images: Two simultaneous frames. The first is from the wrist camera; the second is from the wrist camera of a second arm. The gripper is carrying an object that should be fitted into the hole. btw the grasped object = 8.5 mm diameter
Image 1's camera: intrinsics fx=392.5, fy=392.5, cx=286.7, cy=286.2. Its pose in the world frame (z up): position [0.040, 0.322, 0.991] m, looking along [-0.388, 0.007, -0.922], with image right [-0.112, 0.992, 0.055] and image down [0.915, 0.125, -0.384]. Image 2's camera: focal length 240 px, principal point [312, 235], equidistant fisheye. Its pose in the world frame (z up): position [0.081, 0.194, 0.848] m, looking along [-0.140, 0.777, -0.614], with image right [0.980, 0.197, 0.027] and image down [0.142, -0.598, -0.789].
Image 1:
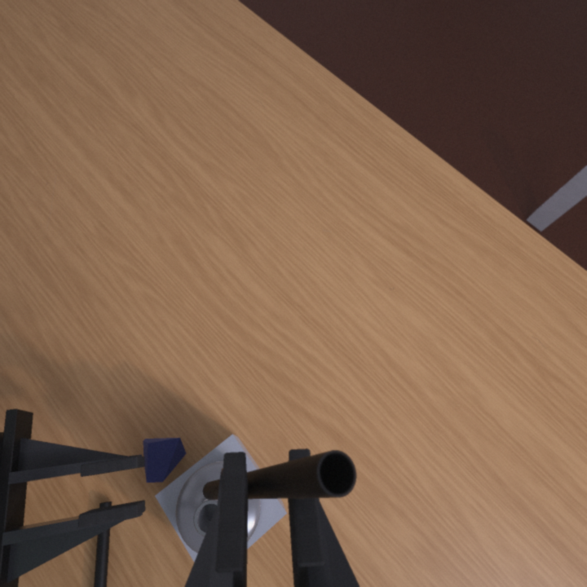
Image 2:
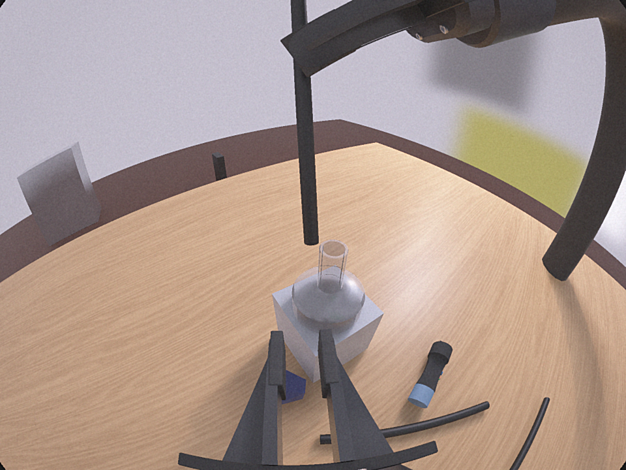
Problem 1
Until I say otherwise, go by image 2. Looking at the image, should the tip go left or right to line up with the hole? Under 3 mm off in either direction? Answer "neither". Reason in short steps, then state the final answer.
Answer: Tip at [311, 242], hole at [333, 248]
Gap along the axis ≈ 3.3 mm
Pushed straight in, it lands at [311, 246]
Its miss has a component of 22.6 px left
Scale that way ≈ 1.73 px/mm
Offset = 22.6 / 1.73 = 13.1 mm
Final answer: right
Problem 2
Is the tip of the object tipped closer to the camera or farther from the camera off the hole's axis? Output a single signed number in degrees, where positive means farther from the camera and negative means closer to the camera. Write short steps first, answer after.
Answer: If it were straight, the object would be seen about 50° from end-on
It's seen about 67° from end-on
Its tail end leans 67 - 50 = 17° farther from the camera, so its tip points closer to the camera
Final answer: -17
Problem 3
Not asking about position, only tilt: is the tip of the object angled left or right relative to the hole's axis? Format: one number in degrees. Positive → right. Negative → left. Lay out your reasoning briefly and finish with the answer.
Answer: Tip at [311, 242]
50 mm back along its center line: [306, 152]
If it were straight, that would be at [314, 158]
The difference has a component of 10.0 px left
At about 2.05 px/mm, that's 10.0 / 2.05 = 4.9 mm
Its tail end leans asin(4.9 / 50) = 6° that way, so its tip points right
Final answer: 6
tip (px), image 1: [210, 490]
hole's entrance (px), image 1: [210, 518]
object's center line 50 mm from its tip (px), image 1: [230, 487]
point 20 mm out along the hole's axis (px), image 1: [204, 525]
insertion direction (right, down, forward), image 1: [-0.05, 0.38, 0.92]
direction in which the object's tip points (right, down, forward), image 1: [-0.32, 0.45, 0.83]
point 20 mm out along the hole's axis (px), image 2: [336, 219]
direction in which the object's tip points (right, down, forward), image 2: [0.05, 0.93, 0.37]
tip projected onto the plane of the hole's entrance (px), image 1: [211, 489]
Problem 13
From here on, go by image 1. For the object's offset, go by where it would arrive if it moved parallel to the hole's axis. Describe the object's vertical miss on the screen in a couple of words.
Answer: Too far up
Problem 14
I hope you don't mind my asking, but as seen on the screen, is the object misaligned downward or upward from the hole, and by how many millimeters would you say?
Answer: Upward, 13.0 mm
